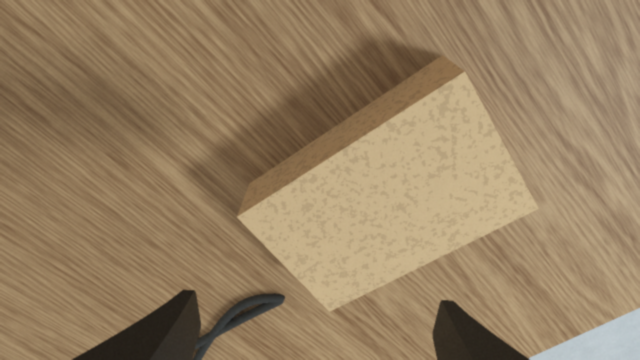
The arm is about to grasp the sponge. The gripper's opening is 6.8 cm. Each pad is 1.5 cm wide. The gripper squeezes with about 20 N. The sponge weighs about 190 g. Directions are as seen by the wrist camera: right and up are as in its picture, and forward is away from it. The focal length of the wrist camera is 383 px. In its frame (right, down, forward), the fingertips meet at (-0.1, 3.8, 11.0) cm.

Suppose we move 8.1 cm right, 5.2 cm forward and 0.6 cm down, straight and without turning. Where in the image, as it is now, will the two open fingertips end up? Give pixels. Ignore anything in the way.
(429, 281) and (591, 288)

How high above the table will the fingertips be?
4.9 cm

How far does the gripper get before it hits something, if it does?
All the way

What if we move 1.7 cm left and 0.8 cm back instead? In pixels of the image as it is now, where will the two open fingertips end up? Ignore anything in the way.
(123, 317) and (380, 328)

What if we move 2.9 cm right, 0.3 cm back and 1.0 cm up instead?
(299, 273) and (544, 283)

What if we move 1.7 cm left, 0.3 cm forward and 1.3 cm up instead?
(146, 258) and (376, 267)

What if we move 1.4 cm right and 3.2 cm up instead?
(247, 196) and (484, 205)

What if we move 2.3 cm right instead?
(280, 307) and (518, 317)
